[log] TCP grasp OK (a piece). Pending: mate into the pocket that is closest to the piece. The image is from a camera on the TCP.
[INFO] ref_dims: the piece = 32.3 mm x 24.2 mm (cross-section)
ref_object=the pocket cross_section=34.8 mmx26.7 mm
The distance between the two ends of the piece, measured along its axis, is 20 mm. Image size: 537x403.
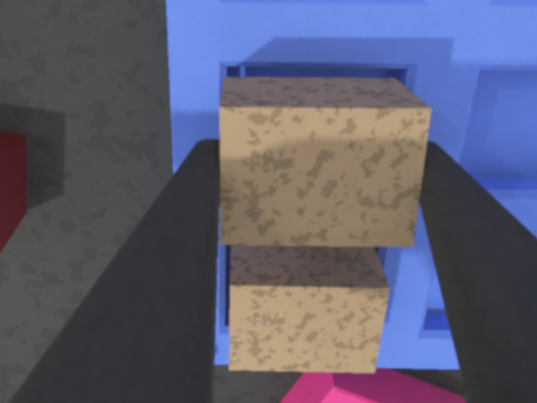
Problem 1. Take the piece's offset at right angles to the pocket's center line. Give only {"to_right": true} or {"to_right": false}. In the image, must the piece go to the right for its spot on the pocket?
{"to_right": true}
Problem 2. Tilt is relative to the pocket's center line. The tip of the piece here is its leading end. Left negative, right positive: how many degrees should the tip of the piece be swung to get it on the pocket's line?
2°
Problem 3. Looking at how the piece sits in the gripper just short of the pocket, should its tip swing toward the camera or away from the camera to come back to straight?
Its tip should swing 6° toward the camera.
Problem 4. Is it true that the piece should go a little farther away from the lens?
Yes
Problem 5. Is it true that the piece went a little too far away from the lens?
No
